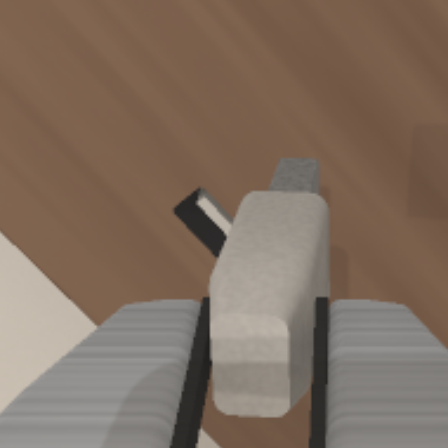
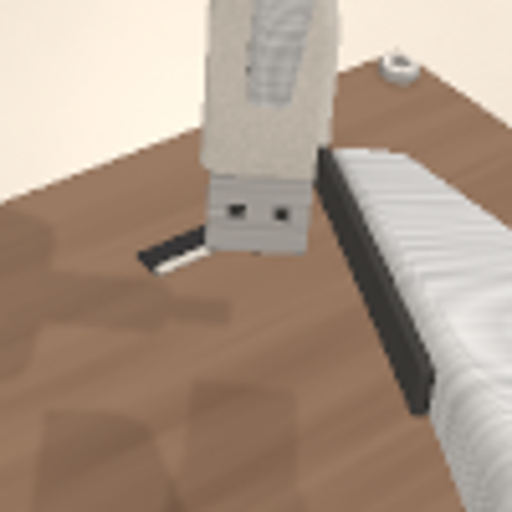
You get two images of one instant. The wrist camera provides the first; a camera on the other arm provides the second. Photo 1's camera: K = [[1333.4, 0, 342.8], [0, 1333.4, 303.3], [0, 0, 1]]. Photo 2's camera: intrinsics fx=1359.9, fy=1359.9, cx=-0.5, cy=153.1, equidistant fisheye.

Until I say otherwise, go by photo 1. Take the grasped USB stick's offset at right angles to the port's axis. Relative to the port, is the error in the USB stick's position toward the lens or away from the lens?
Toward the lens

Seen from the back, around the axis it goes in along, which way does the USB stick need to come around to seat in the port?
Counterclockwise

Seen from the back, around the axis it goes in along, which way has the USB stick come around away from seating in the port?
Clockwise

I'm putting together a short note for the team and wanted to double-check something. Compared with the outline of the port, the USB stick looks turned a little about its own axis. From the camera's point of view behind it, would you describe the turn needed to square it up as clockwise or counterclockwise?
Counterclockwise

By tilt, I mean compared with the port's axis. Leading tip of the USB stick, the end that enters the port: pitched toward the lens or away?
Toward the lens

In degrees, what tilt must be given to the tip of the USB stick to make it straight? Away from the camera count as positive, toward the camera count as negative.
+3°

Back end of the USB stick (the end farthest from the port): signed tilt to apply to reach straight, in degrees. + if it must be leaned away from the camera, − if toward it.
-3°

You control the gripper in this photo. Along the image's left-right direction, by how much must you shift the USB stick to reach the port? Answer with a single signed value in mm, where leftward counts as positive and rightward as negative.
+9 mm

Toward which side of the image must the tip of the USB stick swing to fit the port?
Left

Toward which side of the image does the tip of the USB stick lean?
Right

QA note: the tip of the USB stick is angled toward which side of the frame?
Right
